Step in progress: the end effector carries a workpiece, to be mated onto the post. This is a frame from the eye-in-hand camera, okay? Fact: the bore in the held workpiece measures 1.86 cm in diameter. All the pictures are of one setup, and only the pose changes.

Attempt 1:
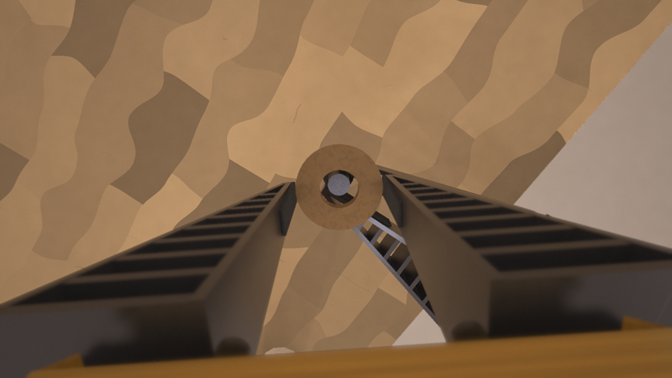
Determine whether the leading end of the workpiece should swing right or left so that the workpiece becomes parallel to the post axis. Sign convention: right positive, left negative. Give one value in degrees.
0
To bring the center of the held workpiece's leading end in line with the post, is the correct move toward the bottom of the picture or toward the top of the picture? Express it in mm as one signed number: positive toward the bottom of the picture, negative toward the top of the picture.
0
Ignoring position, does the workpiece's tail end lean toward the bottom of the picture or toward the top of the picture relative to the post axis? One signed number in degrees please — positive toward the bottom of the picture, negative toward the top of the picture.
0
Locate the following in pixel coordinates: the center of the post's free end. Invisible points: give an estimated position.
(338, 184)
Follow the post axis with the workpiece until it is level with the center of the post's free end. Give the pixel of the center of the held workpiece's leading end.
(338, 184)

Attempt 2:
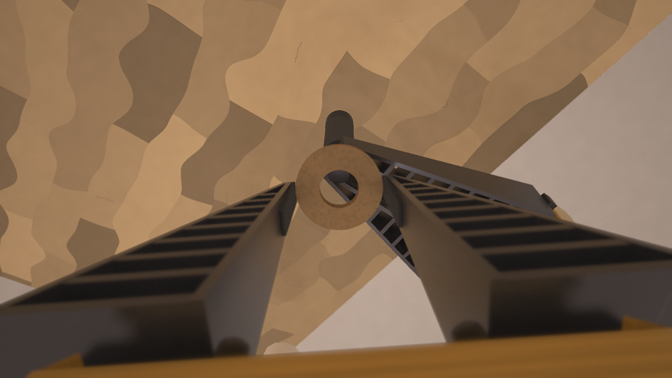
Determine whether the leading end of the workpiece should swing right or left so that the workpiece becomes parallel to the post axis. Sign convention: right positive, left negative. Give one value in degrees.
1
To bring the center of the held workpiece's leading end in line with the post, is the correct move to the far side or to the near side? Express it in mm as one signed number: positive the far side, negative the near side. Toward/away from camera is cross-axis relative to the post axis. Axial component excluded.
-2
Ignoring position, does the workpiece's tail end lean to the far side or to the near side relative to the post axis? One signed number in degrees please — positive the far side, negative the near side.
-19
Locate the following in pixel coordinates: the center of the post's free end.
(338, 174)
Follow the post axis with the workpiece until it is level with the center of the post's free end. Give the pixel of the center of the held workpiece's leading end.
(339, 178)

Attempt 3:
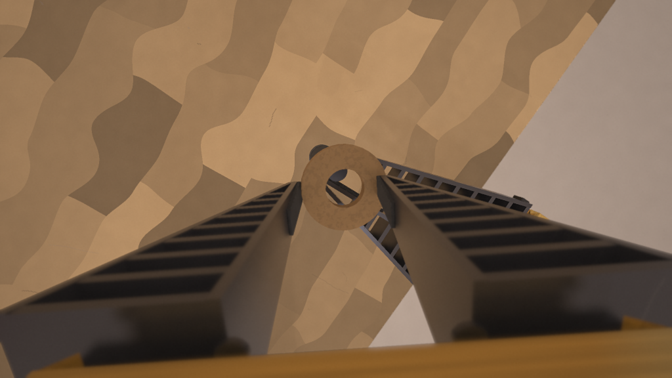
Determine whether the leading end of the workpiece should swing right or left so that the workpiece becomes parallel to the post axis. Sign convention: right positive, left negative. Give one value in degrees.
0
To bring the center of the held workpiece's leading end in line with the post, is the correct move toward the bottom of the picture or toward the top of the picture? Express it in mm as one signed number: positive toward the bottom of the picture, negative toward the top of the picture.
-5
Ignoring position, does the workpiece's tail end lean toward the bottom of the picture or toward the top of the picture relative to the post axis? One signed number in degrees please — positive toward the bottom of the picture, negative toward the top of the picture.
0
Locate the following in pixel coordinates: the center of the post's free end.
(337, 171)
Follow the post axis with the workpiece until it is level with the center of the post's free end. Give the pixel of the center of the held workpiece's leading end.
(338, 181)

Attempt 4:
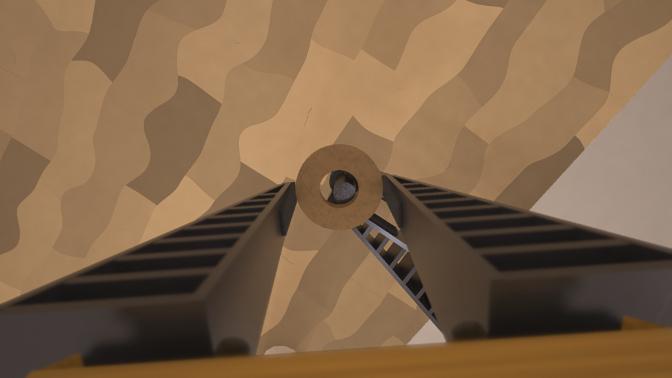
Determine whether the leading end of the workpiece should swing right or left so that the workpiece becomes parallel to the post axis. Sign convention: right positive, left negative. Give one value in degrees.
3
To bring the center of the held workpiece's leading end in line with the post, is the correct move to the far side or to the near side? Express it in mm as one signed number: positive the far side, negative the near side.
4
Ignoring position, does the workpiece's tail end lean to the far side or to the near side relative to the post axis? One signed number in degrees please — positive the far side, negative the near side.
0
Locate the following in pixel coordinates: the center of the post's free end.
(344, 193)
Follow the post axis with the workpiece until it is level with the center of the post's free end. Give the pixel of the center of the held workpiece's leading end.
(339, 185)

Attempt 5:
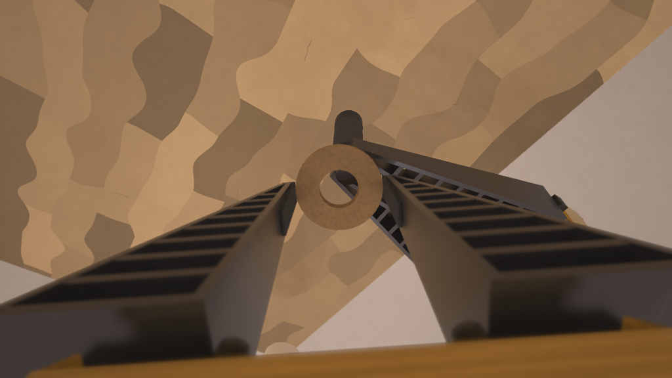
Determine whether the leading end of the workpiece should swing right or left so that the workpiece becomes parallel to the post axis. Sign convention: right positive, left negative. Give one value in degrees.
2
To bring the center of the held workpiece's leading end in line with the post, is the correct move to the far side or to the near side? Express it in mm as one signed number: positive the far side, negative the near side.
-1
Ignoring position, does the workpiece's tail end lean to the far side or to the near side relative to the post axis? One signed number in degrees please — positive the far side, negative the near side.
-20
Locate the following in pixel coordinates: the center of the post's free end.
(346, 176)
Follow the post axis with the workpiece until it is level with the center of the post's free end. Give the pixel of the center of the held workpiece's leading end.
(339, 176)

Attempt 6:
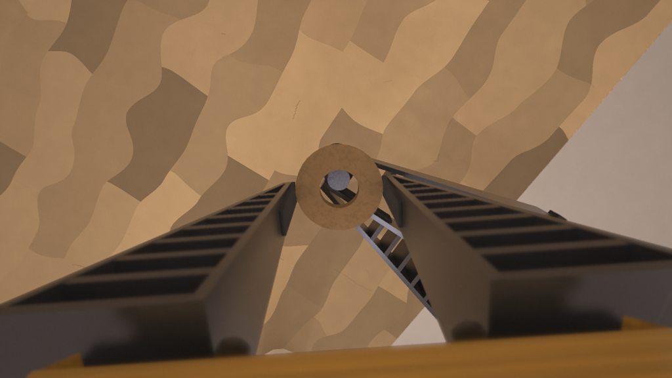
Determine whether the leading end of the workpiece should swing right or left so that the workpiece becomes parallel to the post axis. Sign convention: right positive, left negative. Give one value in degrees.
0
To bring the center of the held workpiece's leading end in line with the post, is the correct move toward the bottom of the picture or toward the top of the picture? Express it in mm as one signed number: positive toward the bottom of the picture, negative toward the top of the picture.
-3
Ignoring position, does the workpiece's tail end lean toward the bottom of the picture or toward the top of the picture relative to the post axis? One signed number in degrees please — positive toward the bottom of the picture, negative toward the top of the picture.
0
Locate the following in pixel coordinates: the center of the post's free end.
(338, 179)
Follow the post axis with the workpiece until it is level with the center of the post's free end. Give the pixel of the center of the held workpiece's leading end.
(339, 186)

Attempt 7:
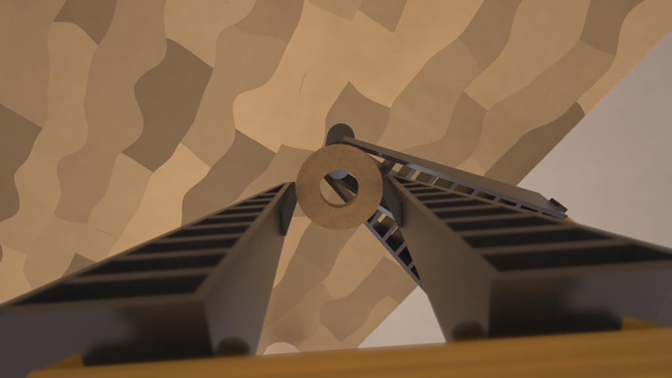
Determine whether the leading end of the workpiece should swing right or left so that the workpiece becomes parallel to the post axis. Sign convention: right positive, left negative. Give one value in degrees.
2
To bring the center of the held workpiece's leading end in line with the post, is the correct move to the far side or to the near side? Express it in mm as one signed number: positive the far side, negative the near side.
-7
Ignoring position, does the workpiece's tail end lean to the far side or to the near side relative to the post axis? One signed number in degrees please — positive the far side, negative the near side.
-7
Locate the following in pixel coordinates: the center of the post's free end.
(338, 168)
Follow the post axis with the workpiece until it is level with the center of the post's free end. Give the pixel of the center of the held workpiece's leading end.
(339, 182)

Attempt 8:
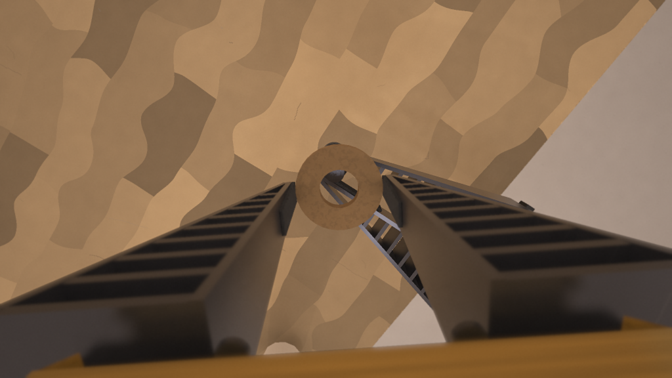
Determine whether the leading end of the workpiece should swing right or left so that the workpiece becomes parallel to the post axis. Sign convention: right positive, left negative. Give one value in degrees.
0
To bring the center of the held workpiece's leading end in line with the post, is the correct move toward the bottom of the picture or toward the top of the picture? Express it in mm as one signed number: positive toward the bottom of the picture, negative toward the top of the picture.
0
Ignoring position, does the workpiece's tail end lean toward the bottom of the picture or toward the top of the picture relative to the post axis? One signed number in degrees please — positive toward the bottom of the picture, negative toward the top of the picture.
0
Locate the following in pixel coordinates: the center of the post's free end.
(334, 173)
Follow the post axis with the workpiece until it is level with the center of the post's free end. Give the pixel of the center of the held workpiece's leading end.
(338, 173)
